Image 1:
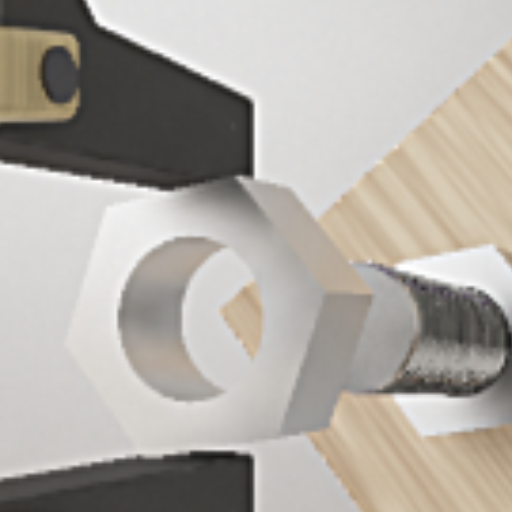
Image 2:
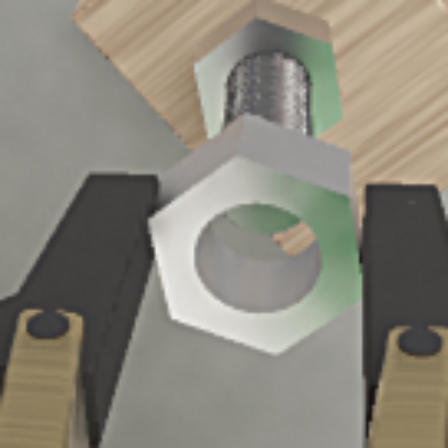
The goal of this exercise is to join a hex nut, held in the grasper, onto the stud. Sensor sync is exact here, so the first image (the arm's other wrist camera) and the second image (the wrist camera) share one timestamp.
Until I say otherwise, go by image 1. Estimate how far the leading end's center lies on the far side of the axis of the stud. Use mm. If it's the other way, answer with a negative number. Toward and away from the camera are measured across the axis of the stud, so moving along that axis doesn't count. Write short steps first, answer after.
Image 1: leading end at (248, 319), stud at (355, 327)
Image 2: leading end at (264, 210), stud at (266, 192)
Let g be the gap along the axis, d the offset away from image 1's camera, and s the offset downward in image 1
s ≈ 0.7 mm
In image 1 it looks 11.5 mm out along the axis: 0.37 g + 0.93 d - 0.01 s = 11.5
In image 2 it looks 2.4 mm out along the axis: 0.45 g - 0.89 d - 0.09 s = 2.4
Solving: g = 16.8 mm, d = 5.7 mm
=> 5.7
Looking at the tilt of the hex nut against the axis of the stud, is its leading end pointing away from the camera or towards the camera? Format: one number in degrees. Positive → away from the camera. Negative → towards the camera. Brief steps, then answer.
If it were straight, the hex nut would be seen about 26° from end-on
It's seen about 25° from end-on
Its rear end leans 26 - 25 = 1° towards the camera, so its leading end points away from the camera
=> 1
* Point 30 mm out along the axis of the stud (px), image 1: (243, 311)
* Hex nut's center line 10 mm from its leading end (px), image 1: (205, 319)
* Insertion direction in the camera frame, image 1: [0.47, 0.05, 0.88]
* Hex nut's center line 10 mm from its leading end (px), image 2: (259, 246)
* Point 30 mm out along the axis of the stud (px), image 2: (263, 295)
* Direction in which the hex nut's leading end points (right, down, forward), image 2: [0.03, -0.39, 0.92]
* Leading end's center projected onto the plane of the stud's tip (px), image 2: (266, 158)
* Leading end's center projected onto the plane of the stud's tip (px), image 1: (310, 327)
